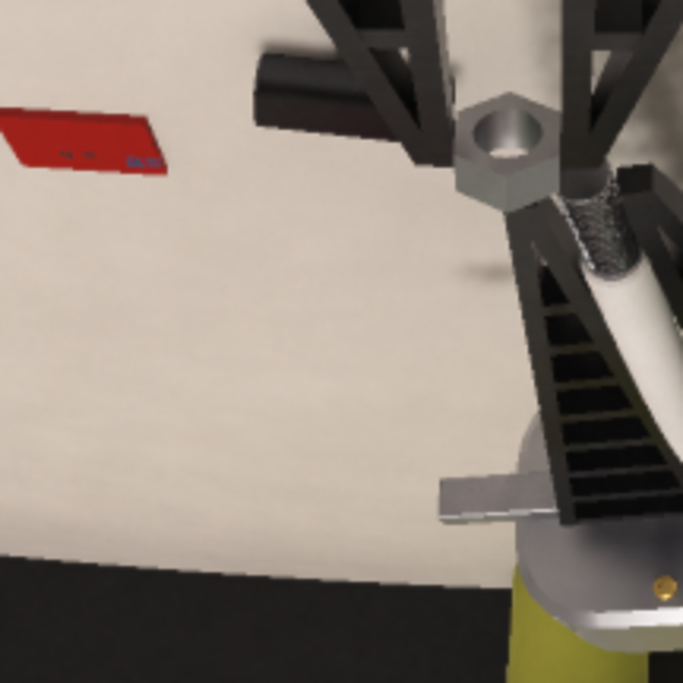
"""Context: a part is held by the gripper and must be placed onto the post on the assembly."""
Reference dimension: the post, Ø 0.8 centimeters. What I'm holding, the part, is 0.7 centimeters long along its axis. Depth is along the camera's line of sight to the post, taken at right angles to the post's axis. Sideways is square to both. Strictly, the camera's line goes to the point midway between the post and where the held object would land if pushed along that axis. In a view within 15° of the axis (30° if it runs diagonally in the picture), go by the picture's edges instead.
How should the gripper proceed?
Swing the part's back end 16° to the left and 10° toward the viewer, pivoting on its leading end. Shift the part 8 mm to the right and 3 mm toward the viewer. Then guide it straight on.

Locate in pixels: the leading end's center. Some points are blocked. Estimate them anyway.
[509, 171]

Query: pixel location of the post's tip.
[581, 175]

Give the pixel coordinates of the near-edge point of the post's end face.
[592, 199]

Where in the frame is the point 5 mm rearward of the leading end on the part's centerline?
[508, 143]

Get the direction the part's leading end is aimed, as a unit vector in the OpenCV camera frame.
[0.01, 0.67, 0.74]

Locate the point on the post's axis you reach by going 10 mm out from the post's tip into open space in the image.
[564, 134]

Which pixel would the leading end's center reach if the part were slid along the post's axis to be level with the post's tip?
[513, 180]
